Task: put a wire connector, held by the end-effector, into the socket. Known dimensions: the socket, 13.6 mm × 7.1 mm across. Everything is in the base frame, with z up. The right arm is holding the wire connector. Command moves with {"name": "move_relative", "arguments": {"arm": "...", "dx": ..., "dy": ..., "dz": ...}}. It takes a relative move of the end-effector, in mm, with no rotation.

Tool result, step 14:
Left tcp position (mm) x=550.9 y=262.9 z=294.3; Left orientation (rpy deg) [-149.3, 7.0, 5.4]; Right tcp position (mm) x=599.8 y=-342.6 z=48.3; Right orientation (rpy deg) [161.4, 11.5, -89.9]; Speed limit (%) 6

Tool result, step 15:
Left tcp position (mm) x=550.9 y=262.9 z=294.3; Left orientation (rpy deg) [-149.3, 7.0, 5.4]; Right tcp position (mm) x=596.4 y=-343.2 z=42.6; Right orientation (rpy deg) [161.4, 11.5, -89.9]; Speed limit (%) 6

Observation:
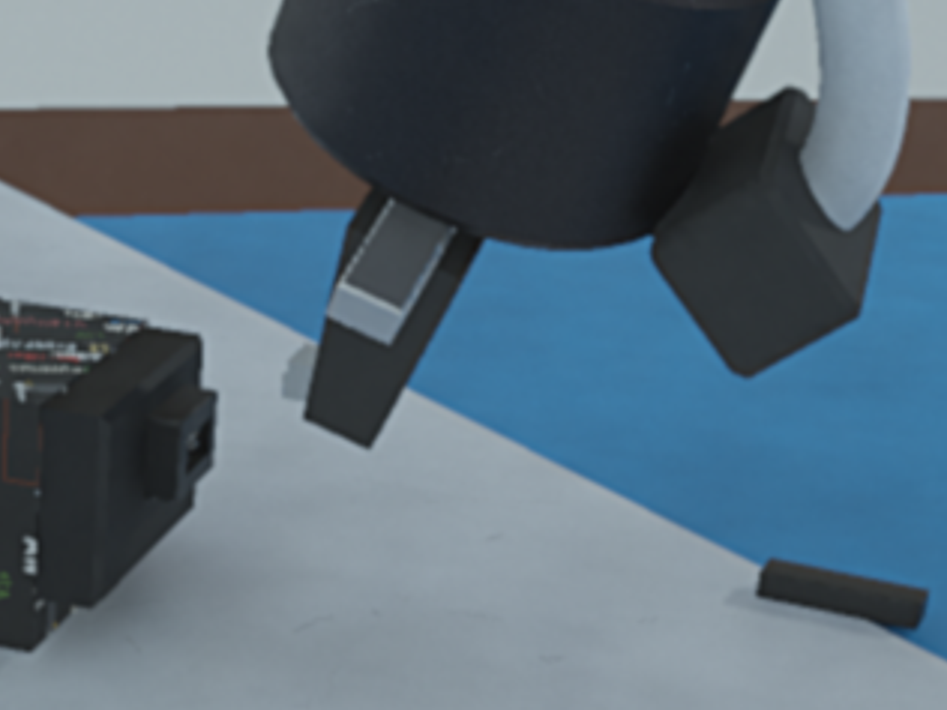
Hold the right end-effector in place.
{"name": "move_relative", "arguments": {"arm": "right", "dx": 0.0, "dy": 0.0, "dz": 0.0}}
